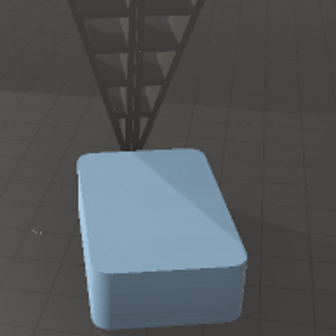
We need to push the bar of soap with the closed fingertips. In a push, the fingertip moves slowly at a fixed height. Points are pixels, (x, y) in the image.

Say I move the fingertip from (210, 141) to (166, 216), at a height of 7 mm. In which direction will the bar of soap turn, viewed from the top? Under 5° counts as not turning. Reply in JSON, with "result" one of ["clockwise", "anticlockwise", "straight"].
{"result": "straight"}
